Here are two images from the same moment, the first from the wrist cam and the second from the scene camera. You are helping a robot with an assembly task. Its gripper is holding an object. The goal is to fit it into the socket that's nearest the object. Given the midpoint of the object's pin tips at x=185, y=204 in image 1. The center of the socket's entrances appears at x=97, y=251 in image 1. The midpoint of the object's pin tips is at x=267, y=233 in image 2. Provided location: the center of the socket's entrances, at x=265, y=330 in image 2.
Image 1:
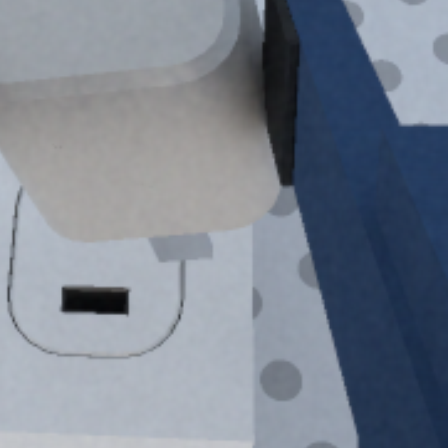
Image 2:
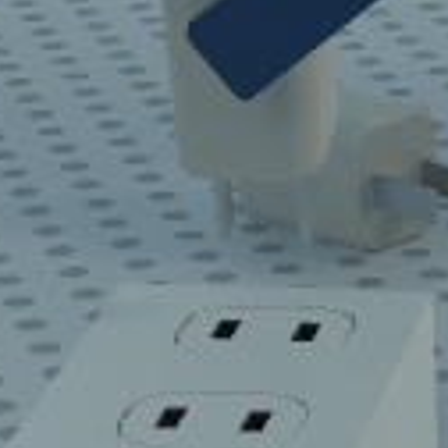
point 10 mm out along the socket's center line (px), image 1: x=96, y=219
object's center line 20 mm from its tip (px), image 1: x=153, y=129
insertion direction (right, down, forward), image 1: [0.00, 0.53, 0.85]
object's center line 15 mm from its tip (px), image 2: x=260, y=149
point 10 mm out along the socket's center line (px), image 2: x=262, y=269
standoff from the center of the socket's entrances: 12.3 mm
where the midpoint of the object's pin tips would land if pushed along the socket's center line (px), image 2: x=271, y=307
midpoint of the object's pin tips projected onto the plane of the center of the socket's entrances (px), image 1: x=181, y=245
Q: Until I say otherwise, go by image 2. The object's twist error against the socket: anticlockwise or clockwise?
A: The twist error is anticlockwise.
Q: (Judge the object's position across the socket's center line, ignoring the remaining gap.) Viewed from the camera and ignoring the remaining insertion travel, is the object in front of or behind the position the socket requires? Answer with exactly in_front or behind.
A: behind
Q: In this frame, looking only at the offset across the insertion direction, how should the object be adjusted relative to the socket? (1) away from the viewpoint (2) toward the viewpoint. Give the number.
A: 2
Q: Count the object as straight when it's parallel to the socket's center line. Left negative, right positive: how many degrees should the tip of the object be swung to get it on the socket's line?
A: -2°
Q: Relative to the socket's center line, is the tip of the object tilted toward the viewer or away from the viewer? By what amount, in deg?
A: away, 12 degrees
